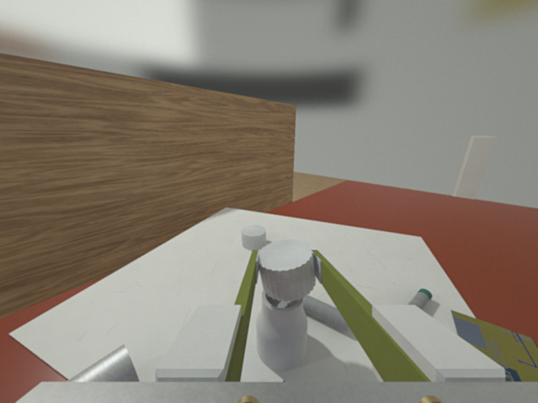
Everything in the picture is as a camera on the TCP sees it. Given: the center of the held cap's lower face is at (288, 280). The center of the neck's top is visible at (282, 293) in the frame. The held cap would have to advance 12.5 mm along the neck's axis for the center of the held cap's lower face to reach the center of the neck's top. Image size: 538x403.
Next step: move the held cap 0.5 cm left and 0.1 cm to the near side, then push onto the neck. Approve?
No. Swing the held cap's tail end 10 degrees right, pivoting on its lower end. Then make that move, and slide it straight on.

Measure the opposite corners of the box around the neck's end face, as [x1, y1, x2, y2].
[262, 279, 302, 310]

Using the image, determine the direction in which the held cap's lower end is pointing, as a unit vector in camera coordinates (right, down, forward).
[0.17, 0.94, 0.29]

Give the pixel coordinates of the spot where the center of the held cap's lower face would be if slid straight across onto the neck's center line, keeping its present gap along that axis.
(282, 281)

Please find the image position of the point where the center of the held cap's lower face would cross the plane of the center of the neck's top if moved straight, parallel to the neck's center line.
(288, 293)

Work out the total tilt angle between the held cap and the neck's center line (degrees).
10
